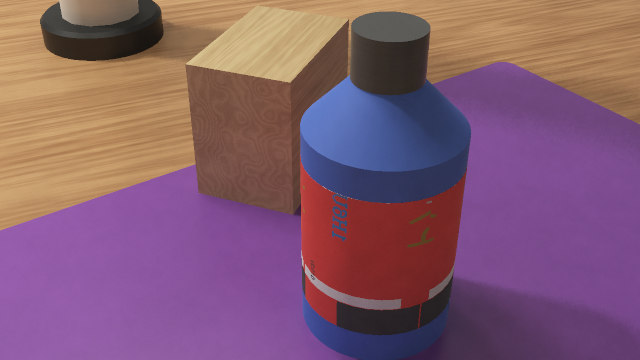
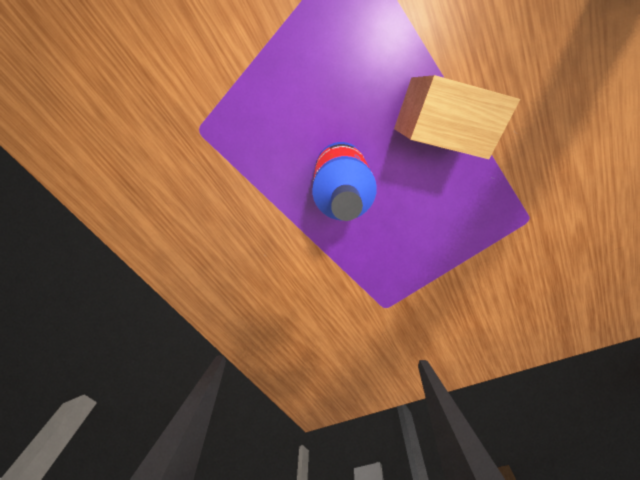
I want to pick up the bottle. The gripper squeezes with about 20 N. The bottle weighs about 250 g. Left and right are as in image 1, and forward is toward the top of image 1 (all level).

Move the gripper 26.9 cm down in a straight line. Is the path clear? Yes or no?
No
